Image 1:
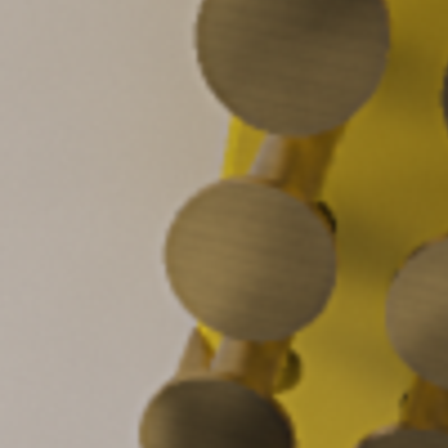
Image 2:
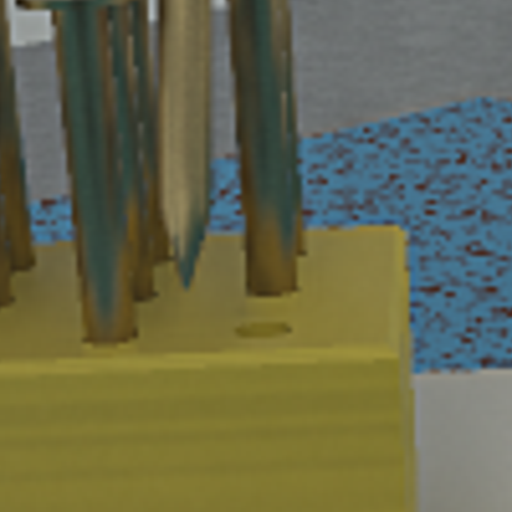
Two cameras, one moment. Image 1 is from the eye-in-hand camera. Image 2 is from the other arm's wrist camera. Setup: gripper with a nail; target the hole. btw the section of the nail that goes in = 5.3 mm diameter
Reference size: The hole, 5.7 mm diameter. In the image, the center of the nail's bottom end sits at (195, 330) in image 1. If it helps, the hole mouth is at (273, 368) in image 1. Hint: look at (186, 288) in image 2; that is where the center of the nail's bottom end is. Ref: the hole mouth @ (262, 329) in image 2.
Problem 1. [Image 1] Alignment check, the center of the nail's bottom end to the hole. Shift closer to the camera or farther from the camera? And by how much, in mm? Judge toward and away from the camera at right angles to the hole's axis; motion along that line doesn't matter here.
farther, 5 mm

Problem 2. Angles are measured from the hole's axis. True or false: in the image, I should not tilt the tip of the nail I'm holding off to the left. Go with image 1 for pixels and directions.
True

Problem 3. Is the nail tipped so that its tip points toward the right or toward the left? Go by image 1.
Its tip points toward the left.

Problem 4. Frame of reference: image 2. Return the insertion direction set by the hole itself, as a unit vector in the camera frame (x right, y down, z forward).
[0.07, 0.91, 0.41]

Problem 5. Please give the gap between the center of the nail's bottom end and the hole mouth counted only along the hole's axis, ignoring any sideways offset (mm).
6 mm

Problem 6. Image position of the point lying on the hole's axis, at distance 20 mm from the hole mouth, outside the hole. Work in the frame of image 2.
(248, 127)

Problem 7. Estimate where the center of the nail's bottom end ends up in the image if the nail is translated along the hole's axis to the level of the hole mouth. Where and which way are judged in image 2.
(191, 353)

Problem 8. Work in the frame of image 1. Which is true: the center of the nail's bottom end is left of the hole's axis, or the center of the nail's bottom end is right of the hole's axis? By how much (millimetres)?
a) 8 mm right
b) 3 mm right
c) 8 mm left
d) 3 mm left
c

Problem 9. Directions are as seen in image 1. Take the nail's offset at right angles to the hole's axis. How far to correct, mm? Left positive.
-8 mm

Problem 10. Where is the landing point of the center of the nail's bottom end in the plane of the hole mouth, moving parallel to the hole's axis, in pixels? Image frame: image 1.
(212, 293)

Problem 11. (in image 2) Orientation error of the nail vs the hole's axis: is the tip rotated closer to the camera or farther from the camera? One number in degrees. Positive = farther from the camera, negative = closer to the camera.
-18

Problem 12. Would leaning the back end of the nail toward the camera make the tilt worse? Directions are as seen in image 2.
No
